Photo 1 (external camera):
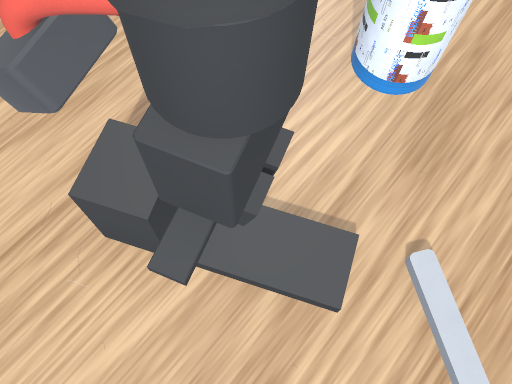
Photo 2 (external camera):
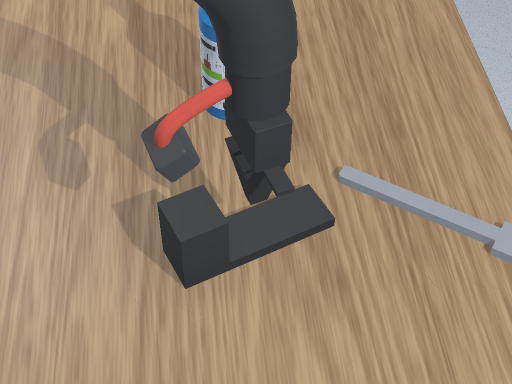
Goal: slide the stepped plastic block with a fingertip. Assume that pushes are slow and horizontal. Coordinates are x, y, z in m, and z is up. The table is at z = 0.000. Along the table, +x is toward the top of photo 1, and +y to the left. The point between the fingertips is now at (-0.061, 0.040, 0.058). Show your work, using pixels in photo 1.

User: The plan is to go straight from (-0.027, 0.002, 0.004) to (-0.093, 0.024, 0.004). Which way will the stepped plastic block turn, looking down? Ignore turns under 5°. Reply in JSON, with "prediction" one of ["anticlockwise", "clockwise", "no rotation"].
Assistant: Center of mass: (178, 209)
Path: (292, 194) to (261, 291)
Looking along the push, its line passes 0.064 m left of the center of mass.
Pushing on the left turns it clockwise.
Answer: {"prediction": "clockwise"}
